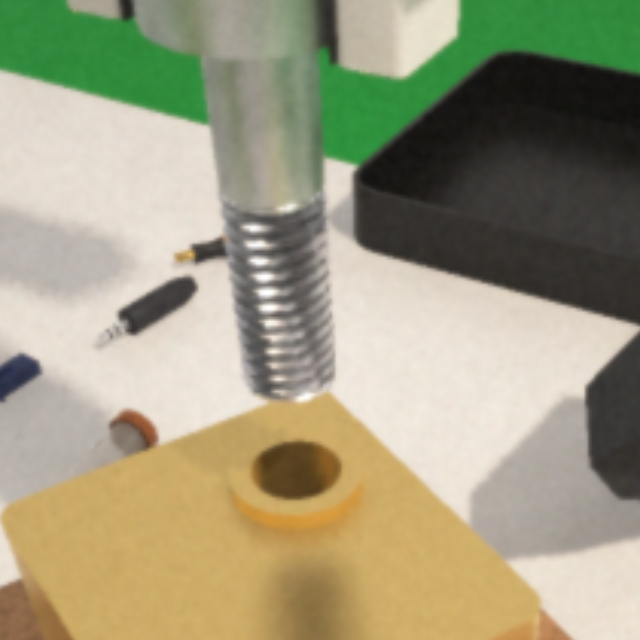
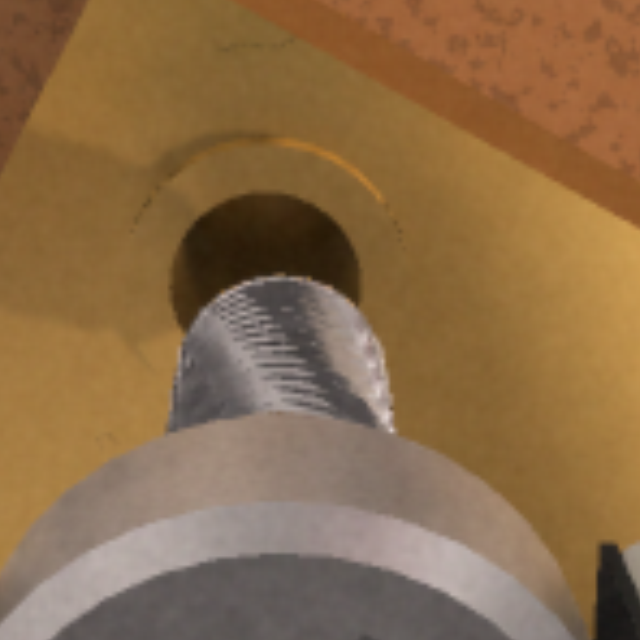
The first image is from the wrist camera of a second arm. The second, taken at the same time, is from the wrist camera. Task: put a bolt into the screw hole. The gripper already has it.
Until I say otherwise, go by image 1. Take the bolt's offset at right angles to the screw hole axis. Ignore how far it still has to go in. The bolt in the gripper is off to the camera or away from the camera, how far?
To the camera, 2.2 mm.
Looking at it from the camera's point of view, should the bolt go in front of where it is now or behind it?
behind
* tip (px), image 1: (289, 377)
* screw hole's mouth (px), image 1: (296, 469)
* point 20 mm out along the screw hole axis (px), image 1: (289, 396)
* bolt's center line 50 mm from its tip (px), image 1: (267, 134)
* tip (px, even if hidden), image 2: (281, 371)
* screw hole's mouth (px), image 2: (265, 286)
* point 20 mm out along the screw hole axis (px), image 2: (264, 338)
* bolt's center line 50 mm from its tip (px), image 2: (281, 582)
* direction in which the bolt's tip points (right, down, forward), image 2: [0.00, -0.33, 0.94]
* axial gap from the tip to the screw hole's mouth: 26.2 mm
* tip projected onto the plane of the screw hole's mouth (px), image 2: (281, 300)
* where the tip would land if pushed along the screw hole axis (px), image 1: (299, 475)
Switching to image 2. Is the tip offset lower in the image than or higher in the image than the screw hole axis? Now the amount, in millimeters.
lower, 1.5 mm
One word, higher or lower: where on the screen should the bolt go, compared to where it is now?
higher
